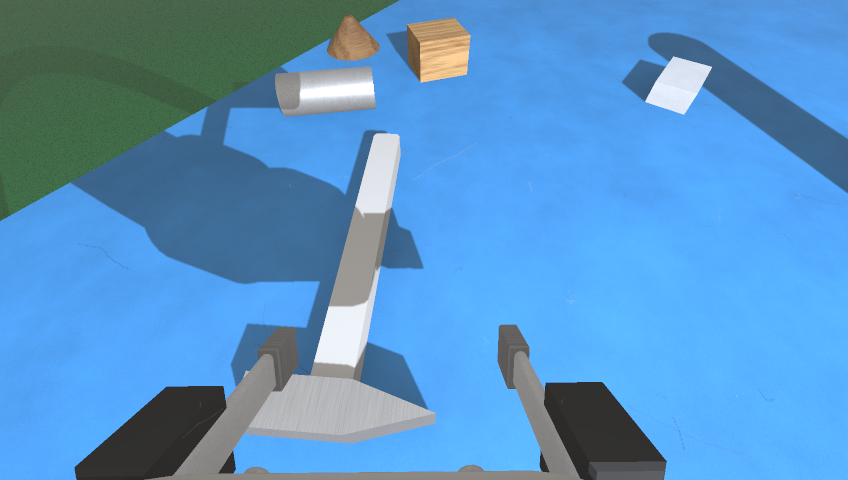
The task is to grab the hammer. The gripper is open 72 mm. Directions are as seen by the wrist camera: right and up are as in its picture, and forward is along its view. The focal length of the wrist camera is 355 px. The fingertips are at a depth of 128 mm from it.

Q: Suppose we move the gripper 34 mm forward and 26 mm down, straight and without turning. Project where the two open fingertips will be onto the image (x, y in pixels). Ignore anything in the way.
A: (324, 380) and (483, 378)

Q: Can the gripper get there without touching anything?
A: No.
